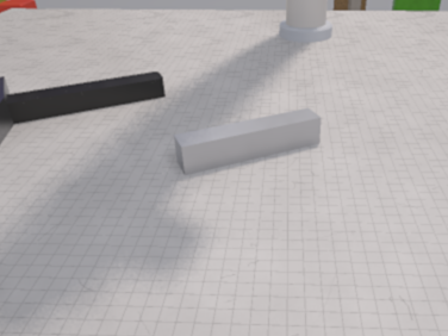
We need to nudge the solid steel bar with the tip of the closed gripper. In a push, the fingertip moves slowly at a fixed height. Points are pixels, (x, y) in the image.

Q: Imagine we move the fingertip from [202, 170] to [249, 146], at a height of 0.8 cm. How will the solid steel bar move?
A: It slides, and turns clockwise by about 15° (seen from above).
